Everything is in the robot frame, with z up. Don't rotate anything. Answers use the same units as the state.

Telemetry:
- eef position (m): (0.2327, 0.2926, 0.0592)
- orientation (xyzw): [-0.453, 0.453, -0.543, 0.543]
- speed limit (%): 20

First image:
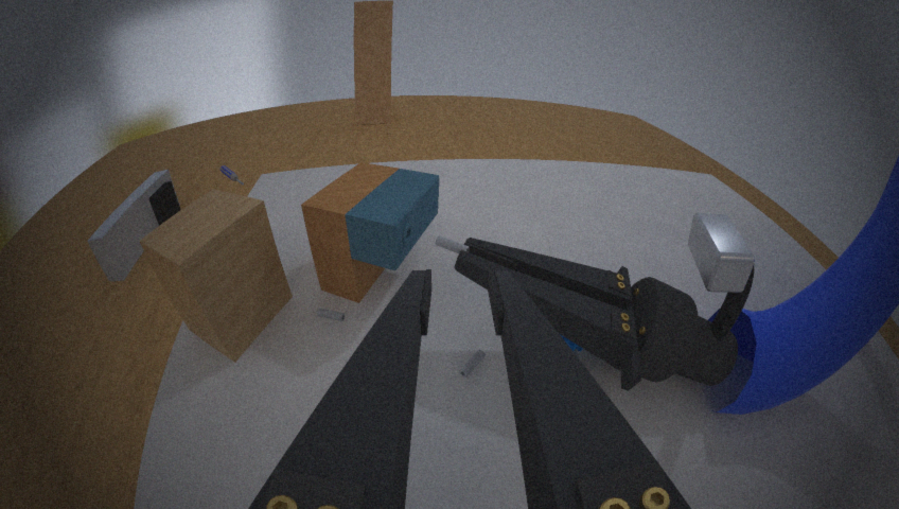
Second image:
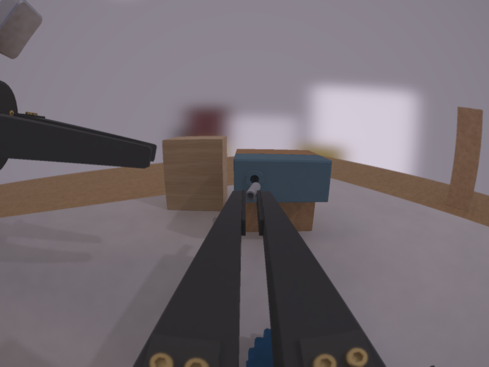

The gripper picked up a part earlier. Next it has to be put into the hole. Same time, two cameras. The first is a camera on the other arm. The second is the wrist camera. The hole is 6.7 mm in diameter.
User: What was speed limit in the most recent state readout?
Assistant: 20%

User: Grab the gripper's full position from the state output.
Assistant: (0.2327, 0.2926, 0.0592)
